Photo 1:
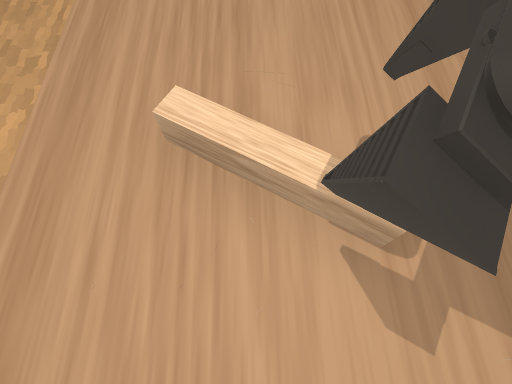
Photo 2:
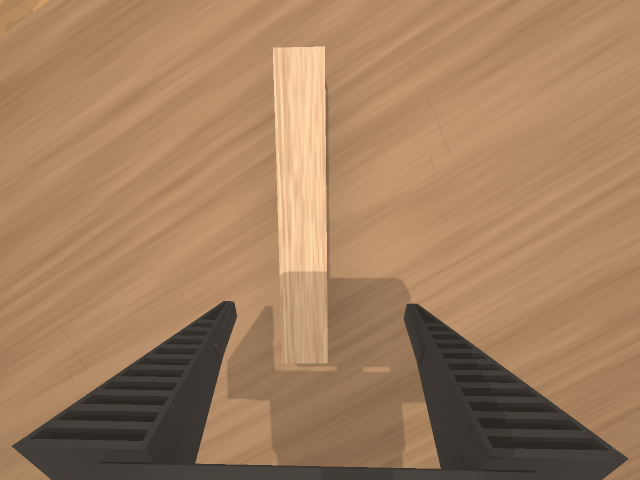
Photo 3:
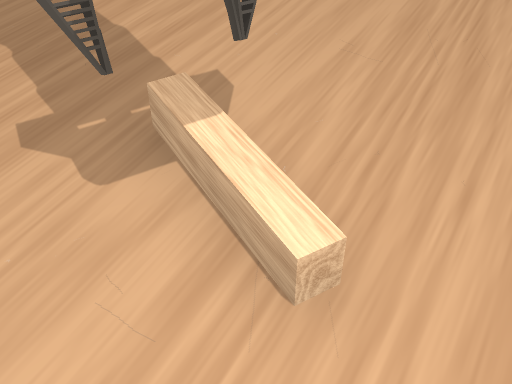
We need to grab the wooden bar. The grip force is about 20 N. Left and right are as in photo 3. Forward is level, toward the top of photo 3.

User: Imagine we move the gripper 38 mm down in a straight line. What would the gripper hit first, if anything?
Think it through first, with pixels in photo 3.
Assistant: Path of the gripper's tip: (176, 56) to (183, 119)
Height above the table: 68 mm to 29 mm
Nothing is in the way.
Answer: Nothing
